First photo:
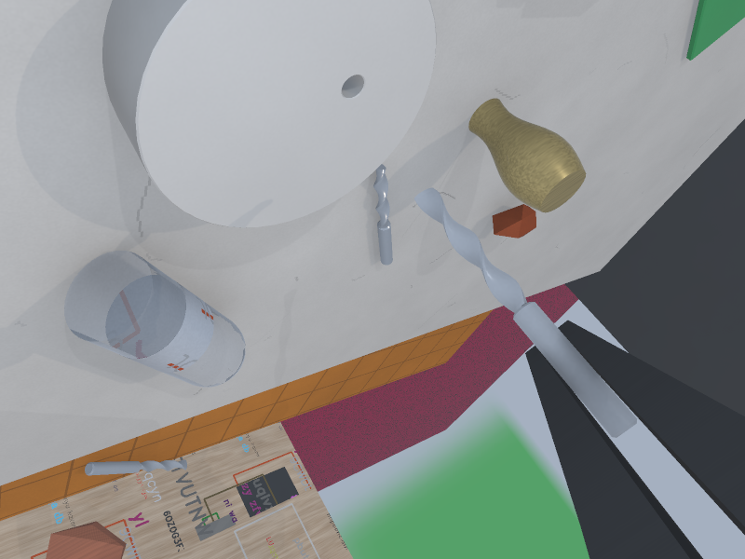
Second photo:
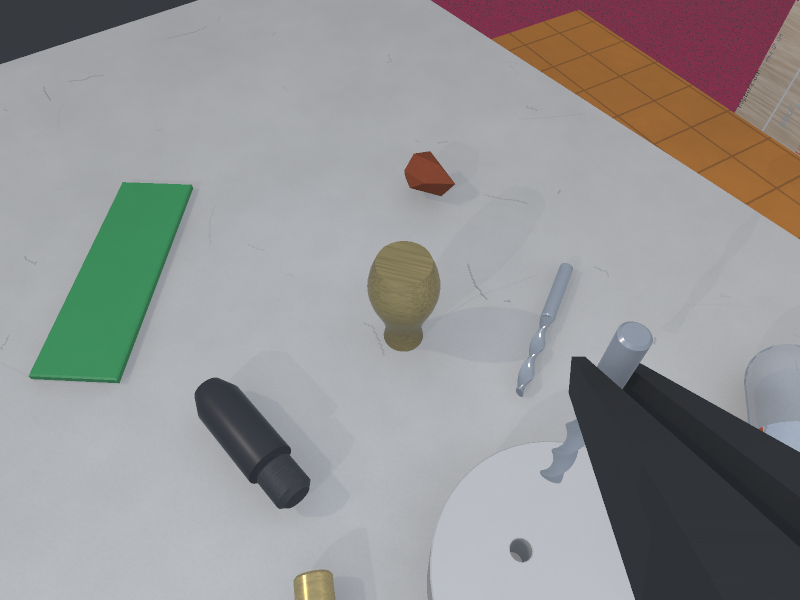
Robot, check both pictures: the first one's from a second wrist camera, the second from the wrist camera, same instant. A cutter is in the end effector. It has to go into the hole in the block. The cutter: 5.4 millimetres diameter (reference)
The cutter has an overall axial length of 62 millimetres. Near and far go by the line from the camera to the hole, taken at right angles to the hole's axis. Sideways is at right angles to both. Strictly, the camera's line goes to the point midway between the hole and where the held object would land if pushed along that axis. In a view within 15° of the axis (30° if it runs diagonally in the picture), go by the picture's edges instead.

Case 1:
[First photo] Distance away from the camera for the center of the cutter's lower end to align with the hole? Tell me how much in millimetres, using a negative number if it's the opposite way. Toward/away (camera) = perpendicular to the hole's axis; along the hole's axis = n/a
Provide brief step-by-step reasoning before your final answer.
The first photo: leading end at (424, 193), hole at (353, 87)
The second photo: leading end at (550, 476), hole at (521, 549)
Let g be the gap along the axis, d the offset away from the first photo's camera, and s the offset to the right in the first photo
s ≈ -3.7 mm
In the first photo it looks 27.1 mm out along the axis: 0.74 g + 0.67 d + 0.01 s = 27.1
In the second photo it looks -3.7 mm across the axis (right is positive): -0.65 d - 0.76 s = -3.7
Solving: g = 27.6 mm, d = 10.0 mm
=> -10.0

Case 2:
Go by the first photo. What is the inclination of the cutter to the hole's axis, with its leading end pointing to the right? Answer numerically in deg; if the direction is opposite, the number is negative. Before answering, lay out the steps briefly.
Leading end at (424, 193)
50 mm back along its center line: (577, 373)
If it were straight, that would be at (577, 373)
The difference has a component of 0.0 px to the left
At about 5.52 px/mm, that's 0.0 / 5.52 = 0.0 mm
Its tail end leans asin(0.0 / 50) = 0° that way
=> 0

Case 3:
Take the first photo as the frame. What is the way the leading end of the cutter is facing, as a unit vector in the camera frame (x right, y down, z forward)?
[-0.52, -0.73, 0.44]

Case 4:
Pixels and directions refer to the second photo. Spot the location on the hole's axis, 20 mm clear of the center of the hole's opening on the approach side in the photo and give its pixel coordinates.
(535, 529)

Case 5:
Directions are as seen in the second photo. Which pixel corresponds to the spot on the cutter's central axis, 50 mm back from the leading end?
(612, 374)

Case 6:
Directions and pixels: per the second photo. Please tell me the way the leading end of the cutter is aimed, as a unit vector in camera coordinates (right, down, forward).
[0.00, 0.59, 0.81]

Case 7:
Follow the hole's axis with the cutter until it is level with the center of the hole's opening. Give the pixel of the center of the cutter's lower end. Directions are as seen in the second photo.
(529, 511)

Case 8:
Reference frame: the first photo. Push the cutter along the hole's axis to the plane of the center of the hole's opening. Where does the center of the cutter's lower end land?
(360, 119)

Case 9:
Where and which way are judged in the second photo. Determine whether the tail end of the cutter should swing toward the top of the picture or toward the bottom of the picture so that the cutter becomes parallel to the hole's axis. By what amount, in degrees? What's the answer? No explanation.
0 deg
